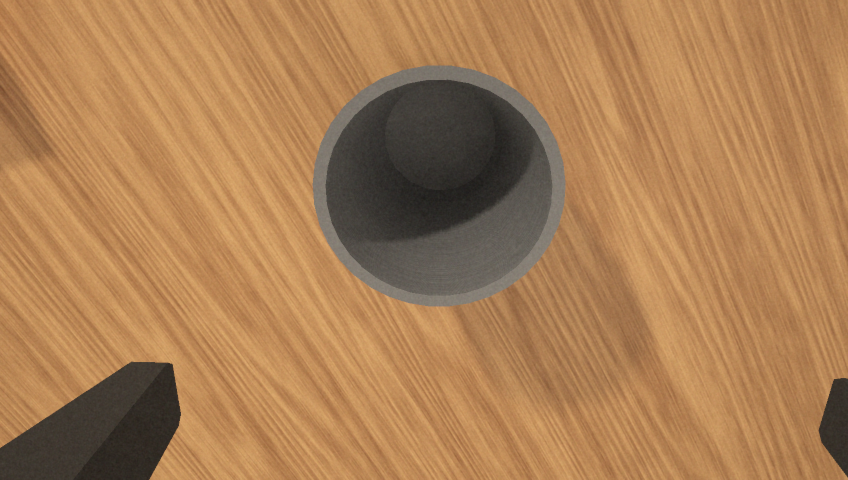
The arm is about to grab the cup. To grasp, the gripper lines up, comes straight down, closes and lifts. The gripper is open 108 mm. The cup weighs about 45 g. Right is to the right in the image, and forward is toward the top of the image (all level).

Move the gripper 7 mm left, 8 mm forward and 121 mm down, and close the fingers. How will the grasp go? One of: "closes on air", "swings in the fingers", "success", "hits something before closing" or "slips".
success
